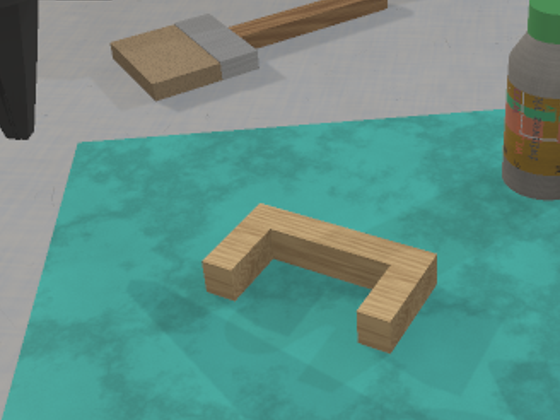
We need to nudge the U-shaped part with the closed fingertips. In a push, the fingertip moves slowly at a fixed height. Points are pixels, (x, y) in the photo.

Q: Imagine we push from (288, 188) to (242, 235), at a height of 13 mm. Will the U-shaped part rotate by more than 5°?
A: Yes
